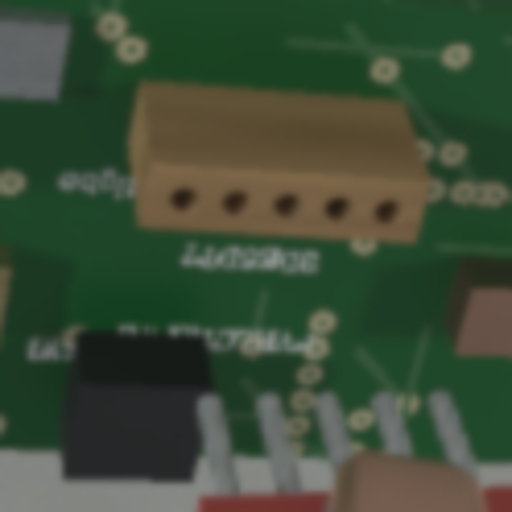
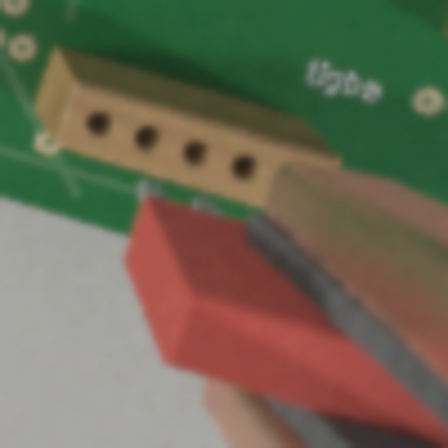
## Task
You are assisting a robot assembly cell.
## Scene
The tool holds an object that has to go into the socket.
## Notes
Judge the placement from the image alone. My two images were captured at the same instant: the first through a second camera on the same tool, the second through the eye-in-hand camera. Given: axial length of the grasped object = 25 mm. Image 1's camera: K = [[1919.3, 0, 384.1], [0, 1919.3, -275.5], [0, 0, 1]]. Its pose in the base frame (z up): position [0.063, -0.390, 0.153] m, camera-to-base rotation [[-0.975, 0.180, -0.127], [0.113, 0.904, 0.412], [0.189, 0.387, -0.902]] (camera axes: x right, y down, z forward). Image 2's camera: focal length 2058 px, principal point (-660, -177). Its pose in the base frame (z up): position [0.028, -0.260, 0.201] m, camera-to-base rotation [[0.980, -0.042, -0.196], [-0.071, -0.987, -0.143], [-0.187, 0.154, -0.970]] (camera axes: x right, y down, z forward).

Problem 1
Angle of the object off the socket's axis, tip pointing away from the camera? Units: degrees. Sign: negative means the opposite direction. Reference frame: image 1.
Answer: -1
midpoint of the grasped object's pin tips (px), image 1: (325, 402)
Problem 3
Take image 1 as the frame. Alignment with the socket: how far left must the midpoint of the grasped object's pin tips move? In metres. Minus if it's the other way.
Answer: 0.000
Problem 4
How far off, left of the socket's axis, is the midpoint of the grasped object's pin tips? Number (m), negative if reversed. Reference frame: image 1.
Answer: 0.000
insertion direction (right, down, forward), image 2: [0.19, -0.15, 0.97]
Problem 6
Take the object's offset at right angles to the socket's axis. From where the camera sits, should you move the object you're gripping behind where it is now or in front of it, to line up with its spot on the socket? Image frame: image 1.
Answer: In front
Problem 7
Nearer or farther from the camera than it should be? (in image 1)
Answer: farther
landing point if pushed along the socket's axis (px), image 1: (284, 221)
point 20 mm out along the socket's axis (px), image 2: (265, 251)
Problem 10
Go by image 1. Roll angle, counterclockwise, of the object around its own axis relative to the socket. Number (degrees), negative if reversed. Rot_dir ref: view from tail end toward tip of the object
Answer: 2
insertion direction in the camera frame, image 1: [-0.19, -0.39, 0.90]
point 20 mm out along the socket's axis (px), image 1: (337, 422)
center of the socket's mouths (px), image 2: (196, 153)
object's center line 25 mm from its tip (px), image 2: (356, 380)
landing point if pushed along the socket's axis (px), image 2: (201, 139)
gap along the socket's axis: 0.017 m
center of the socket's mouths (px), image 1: (287, 207)
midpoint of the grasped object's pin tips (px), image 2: (259, 220)
